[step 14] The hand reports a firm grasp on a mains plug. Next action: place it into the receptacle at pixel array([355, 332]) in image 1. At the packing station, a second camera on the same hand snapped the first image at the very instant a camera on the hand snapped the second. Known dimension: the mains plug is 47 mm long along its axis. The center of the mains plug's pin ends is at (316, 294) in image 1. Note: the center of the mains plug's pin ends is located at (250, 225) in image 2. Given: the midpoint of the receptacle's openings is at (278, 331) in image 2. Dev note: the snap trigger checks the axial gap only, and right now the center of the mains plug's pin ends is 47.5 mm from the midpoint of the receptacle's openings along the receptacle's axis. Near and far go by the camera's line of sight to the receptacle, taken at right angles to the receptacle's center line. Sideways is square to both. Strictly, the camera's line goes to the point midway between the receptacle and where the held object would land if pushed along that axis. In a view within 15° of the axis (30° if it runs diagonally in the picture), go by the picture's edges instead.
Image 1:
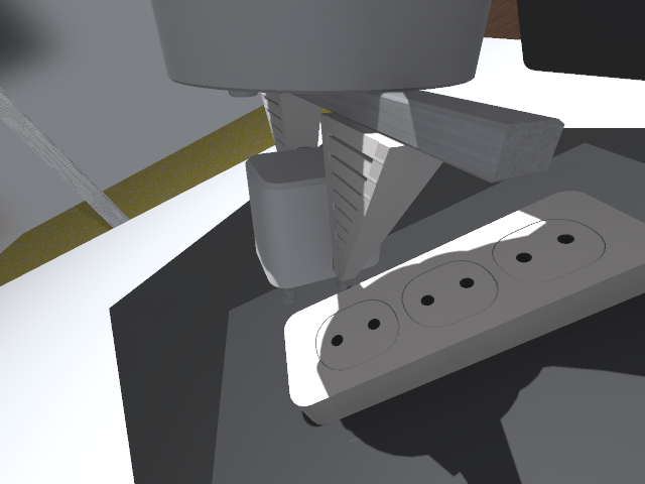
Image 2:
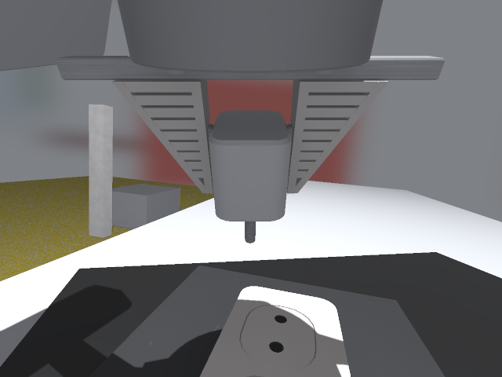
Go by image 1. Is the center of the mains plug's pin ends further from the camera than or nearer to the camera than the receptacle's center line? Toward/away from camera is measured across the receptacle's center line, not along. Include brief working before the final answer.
Image 1: leading end at (316, 294), receptacle at (355, 332)
Image 2: leading end at (250, 225), receptacle at (278, 331)
Let g be the gap along the axis, d the offset away from image 1's camera, and s the offset to the right in image 1
s ≈ -4.7 mm
In image 1 it looks 17.5 mm out along the axis: 0.64 g + 0.77 d + 0.02 s = 17.5
In image 2 it looks -17.4 mm across the axis (right is positive): 0.98 d + 0.19 s = -17.4
Solving: g = 47.8 mm, d = -16.8 mm
Final answer: nearer
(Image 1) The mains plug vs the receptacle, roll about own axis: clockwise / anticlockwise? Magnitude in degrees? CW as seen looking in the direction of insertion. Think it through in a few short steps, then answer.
Across its leading end, its midline runs from (284, 303) to (346, 285)
Matched to the receptacle, that would run from (282, 297) to (349, 290)
So it's rolled about 13° anticlockwise
Final answer: 13° anticlockwise
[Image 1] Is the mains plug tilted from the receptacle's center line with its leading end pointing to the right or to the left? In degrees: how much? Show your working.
Leading end at (316, 294)
30 mm back along its center line: (315, 217)
If it were straight, that would be at (273, 229)
The difference has a component of 42.3 px to the right
At about 3.4 px/mm, that's 42.3 / 3.4 = 12.4 mm
Its tail end leans asin(12.4 / 30) = 24° that way, so its leading end points to the left
Final answer: 24° left
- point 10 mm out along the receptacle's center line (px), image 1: (347, 319)
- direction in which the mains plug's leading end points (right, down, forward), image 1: [0.00, 0.85, 0.53]
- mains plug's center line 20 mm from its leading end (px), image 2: (250, 187)
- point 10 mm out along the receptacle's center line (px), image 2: (280, 311)
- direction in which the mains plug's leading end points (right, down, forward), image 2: [0.00, 0.85, 0.53]
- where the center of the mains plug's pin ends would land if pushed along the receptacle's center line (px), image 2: (242, 322)
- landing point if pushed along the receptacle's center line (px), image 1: (363, 364)
